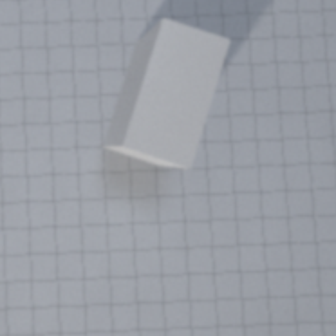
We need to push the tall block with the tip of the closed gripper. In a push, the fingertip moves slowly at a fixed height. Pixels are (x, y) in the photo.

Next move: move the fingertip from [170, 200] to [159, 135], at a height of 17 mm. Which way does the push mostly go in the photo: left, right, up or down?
up

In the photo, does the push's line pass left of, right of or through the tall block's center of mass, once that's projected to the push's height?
Through it

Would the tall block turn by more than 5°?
No.
